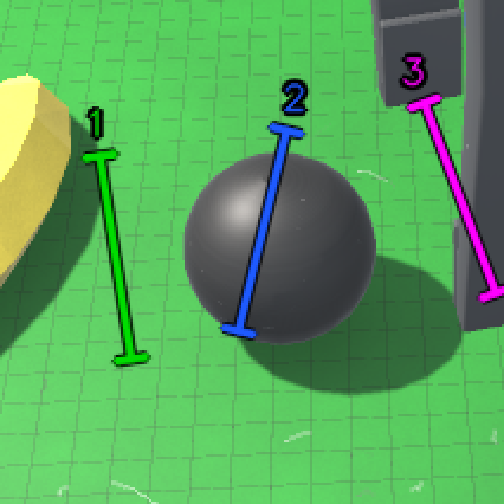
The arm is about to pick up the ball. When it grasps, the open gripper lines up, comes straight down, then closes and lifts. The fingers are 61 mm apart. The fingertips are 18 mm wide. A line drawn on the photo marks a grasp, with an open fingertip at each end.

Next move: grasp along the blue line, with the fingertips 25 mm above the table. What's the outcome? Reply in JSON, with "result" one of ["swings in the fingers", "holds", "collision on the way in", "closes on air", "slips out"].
{"result": "holds"}
